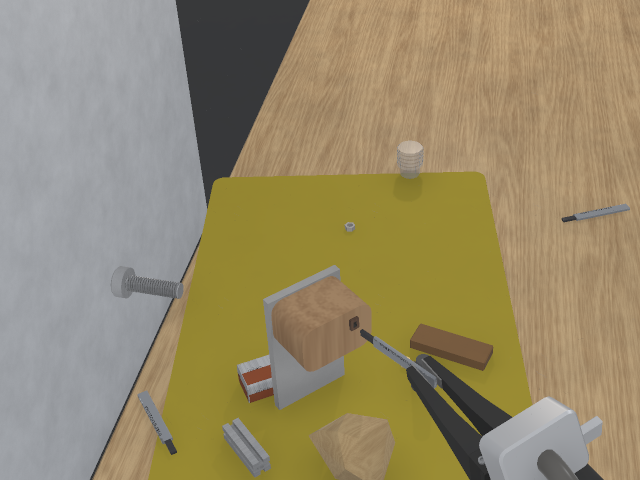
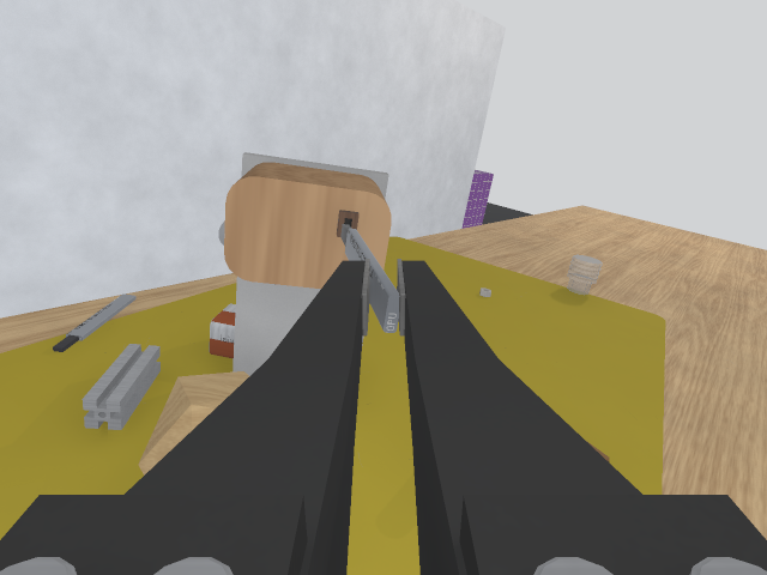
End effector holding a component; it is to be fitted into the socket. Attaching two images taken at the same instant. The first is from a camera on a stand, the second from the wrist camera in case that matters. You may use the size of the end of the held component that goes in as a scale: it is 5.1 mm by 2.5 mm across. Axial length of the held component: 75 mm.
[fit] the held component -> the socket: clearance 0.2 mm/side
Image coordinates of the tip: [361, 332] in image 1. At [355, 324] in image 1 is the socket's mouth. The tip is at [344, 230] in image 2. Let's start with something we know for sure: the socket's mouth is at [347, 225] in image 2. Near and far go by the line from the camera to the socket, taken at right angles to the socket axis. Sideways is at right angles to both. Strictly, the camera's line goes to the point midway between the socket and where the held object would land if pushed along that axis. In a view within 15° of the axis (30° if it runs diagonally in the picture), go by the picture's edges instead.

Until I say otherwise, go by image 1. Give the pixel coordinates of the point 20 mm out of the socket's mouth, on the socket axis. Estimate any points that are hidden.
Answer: [371, 339]
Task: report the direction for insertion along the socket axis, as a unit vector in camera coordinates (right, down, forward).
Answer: [-0.57, -0.48, 0.67]
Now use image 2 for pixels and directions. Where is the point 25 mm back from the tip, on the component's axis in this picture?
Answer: [355, 250]
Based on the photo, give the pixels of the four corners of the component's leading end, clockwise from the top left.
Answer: [342, 223], [348, 224], [347, 237], [340, 237]
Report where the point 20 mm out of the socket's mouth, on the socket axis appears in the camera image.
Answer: [349, 239]
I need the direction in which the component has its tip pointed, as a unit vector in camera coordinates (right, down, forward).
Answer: [-0.22, -0.36, 0.91]
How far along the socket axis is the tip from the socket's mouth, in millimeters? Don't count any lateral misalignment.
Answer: 9.8 mm
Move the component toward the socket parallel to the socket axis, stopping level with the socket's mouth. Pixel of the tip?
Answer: [344, 224]
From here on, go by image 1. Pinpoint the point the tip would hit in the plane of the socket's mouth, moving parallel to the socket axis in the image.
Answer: [353, 325]
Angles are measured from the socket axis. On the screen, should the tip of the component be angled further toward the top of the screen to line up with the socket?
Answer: Yes
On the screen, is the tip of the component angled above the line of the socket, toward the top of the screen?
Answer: No
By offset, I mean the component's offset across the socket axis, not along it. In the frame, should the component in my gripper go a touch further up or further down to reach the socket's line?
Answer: up
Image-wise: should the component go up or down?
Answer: Up
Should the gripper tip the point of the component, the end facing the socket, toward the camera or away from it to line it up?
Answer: Away from it
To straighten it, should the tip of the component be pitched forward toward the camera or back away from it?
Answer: The tip should be pitched back away from the camera.
